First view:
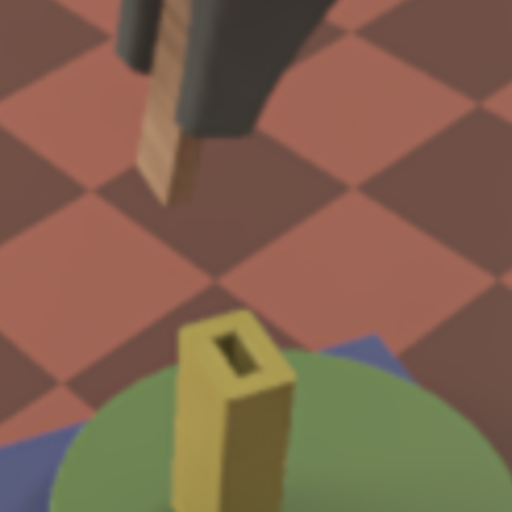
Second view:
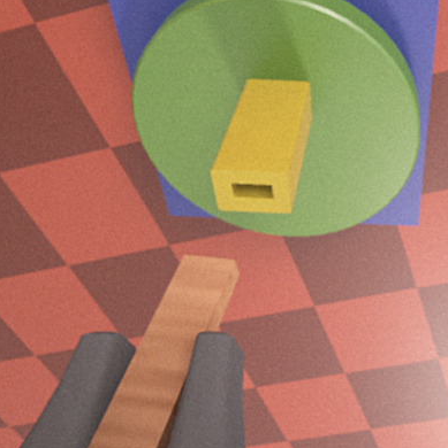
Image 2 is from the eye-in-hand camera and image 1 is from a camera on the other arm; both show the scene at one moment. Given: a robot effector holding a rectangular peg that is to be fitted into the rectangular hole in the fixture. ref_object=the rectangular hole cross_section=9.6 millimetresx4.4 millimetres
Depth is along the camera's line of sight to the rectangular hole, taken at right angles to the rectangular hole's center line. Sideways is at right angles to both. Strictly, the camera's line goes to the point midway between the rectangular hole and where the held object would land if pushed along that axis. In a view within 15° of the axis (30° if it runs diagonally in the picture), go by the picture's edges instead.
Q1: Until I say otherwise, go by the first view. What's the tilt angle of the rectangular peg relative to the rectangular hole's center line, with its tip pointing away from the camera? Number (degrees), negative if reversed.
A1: 4
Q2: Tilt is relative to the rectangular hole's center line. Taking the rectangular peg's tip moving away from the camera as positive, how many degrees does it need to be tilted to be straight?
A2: -4°
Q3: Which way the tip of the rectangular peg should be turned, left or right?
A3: It should be turned to the right.
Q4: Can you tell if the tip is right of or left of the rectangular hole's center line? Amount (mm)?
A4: 12.9 mm left
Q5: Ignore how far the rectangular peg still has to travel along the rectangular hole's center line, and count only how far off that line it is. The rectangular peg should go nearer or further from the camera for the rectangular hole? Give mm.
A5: Further, 4.9 mm.
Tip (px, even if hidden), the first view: [162, 185]
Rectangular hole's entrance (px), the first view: [237, 353]
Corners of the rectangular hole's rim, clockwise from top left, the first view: [212, 338], [236, 331], [263, 369], [238, 376]
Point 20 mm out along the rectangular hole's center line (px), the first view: [245, 257]
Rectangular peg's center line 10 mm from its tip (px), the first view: [172, 132]
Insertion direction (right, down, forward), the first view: [-0.03, 0.73, 0.68]
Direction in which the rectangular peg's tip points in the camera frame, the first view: [-0.14, 0.67, 0.73]
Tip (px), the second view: [213, 262]
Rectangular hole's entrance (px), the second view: [252, 192]
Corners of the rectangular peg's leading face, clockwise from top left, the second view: [189, 254], [233, 259], [236, 269], [193, 264]
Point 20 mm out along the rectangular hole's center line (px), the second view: [234, 250]
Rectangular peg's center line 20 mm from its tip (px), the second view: [170, 358]
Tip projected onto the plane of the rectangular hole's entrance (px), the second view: [252, 145]
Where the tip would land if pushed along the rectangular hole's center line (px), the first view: [155, 369]
